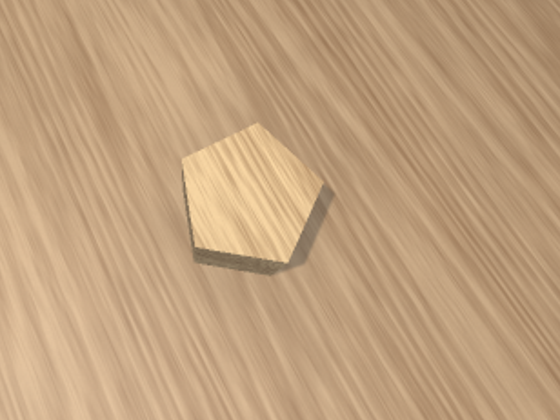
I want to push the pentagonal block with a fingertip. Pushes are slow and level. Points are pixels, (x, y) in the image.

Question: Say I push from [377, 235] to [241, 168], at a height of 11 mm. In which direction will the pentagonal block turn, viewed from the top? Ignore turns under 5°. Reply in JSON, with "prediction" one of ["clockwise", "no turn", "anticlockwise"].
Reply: {"prediction": "anticlockwise"}
